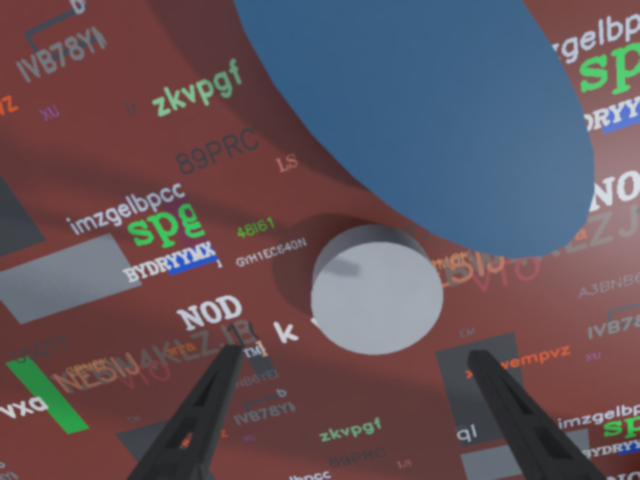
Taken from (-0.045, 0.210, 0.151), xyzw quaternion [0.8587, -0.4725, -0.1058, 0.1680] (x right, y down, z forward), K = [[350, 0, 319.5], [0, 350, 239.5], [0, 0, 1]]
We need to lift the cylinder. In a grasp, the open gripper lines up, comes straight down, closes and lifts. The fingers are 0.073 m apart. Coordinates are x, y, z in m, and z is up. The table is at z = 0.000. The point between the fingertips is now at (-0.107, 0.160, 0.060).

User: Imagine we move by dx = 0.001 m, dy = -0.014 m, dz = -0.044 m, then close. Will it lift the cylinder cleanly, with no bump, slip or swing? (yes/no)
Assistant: yes

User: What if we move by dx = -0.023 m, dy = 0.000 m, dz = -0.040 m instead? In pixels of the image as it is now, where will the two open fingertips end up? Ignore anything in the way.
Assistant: (239, 324) and (400, 328)

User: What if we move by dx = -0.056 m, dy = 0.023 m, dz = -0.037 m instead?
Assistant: (162, 356) and (318, 359)

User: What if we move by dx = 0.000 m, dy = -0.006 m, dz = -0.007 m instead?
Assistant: (262, 346) and (473, 350)

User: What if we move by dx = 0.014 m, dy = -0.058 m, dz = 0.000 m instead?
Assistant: (412, 398) and (626, 403)

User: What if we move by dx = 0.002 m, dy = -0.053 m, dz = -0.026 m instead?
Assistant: (371, 361) and (545, 365)

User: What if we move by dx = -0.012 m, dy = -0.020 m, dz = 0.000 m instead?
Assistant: (278, 399) and (488, 405)
